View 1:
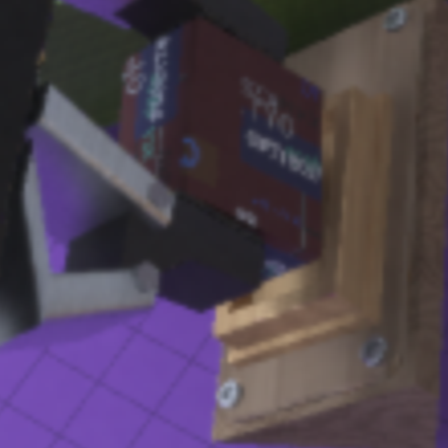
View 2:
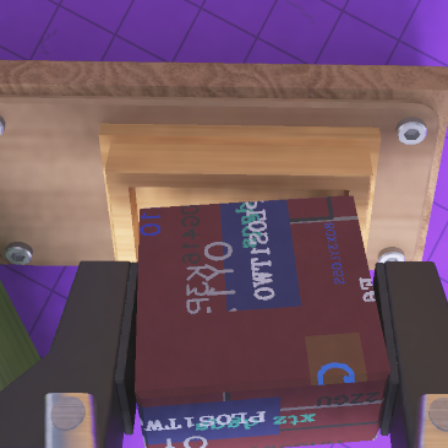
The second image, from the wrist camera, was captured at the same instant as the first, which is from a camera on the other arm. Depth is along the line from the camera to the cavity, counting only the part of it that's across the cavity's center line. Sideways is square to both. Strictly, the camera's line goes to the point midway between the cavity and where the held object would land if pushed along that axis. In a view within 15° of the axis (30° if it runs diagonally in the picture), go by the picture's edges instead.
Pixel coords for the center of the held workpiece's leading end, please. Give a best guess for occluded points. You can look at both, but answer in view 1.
(286, 190)
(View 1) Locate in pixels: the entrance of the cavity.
(283, 208)
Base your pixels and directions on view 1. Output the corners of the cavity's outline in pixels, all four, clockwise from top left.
(249, 145), (337, 106), (321, 280), (228, 313)
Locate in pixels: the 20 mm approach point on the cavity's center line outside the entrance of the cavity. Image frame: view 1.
(213, 160)
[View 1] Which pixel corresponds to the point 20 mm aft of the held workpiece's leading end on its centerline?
(209, 150)
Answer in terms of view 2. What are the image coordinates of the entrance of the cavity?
(238, 232)
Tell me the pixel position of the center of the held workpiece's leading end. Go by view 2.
(247, 235)
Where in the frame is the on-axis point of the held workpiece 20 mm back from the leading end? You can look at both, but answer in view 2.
(256, 336)
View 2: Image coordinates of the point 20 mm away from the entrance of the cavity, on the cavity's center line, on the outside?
(235, 323)
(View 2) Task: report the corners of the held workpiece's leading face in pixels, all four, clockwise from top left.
(144, 208), (347, 195), (340, 259), (152, 272)
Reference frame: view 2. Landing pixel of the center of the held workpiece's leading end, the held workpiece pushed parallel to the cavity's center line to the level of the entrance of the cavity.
(247, 208)
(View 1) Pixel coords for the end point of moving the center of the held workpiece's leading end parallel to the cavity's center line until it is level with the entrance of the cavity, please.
(307, 205)
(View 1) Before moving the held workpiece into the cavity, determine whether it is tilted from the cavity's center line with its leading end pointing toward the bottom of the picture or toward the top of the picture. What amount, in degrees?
7° up
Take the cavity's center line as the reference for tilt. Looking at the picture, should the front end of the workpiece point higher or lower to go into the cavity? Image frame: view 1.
lower
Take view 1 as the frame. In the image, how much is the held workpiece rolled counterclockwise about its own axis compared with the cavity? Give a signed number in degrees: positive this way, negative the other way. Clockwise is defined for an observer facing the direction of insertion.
0
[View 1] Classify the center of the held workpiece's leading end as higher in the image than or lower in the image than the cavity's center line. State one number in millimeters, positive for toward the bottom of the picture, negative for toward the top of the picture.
-3.2
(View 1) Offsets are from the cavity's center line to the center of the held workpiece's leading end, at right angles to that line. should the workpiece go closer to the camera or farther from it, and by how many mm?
farther from the camera, 5.9 mm
